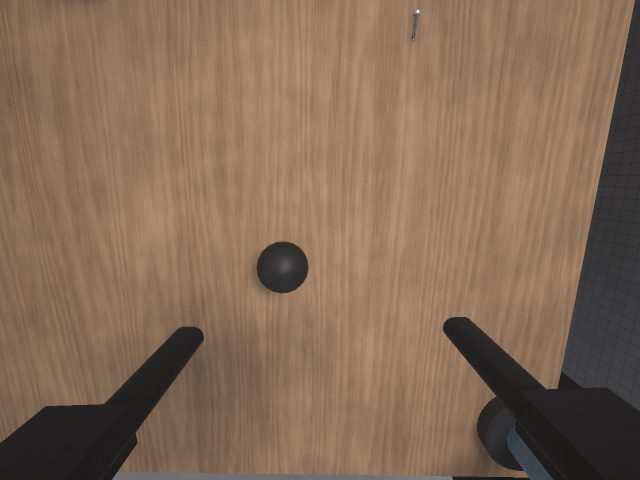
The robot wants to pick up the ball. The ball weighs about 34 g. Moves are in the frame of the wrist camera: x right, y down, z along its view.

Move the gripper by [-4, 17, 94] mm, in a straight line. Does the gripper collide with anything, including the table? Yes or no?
No
